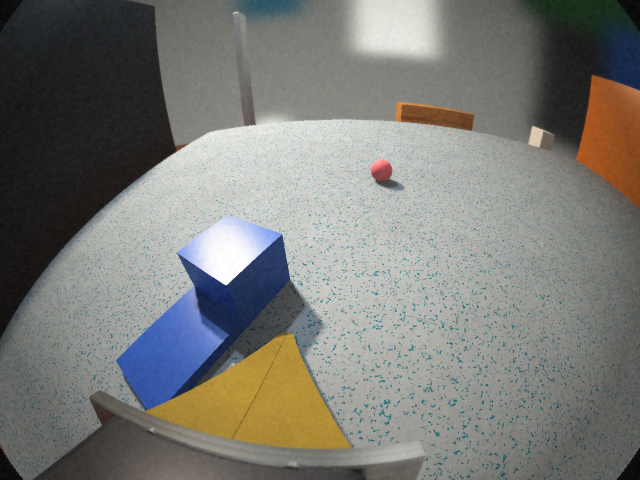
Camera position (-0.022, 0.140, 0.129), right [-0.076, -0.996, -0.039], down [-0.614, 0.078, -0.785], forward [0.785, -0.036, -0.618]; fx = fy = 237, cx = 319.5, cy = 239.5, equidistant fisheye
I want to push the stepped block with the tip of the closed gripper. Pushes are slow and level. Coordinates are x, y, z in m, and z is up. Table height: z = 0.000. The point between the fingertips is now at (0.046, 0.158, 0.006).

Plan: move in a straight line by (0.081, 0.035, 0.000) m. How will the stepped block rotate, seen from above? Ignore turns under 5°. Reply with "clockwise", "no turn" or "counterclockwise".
counterclockwise
